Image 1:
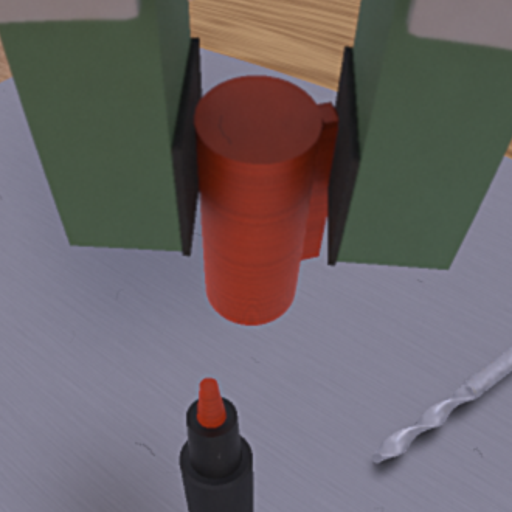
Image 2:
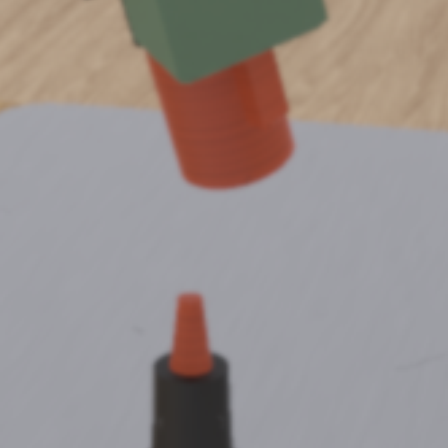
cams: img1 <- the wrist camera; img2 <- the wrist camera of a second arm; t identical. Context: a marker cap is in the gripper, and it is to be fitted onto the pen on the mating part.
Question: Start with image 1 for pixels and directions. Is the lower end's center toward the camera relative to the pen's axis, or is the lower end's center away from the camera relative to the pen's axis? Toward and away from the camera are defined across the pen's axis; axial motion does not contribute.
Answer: away

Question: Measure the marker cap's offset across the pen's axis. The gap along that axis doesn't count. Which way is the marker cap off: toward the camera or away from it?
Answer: Away from the camera, 2.2 mm.

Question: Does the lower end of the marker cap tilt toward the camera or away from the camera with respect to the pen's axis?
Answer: away

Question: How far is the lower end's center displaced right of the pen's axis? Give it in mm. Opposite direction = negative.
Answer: 6.9

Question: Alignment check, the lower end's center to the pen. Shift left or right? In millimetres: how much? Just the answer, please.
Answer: 6.9 mm left
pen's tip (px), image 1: (208, 384)
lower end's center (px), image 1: (250, 286)
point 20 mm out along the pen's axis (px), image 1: (199, 290)
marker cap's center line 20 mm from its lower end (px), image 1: (255, 195)
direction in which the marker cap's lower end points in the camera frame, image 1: [0.01, 0.48, 0.88]
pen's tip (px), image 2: (190, 297)
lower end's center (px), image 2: (238, 159)
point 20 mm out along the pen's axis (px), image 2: (187, 125)
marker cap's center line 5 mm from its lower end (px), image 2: (226, 118)
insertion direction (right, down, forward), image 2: [0.03, 0.94, 0.34]
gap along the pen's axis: 18.0 mm
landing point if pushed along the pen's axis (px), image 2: (238, 316)
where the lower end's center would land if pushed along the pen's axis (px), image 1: (252, 370)

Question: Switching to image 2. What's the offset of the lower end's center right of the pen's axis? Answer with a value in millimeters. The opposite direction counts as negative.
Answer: 5.3
